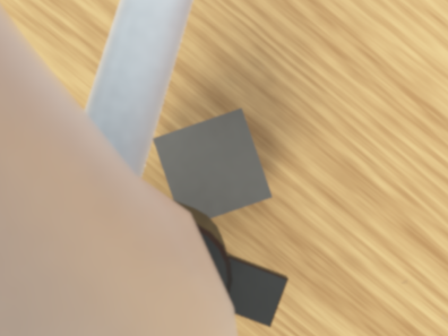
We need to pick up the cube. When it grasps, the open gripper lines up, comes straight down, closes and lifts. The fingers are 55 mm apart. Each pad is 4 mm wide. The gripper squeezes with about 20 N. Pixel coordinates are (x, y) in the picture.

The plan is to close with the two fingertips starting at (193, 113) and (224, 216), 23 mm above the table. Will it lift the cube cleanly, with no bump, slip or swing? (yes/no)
yes
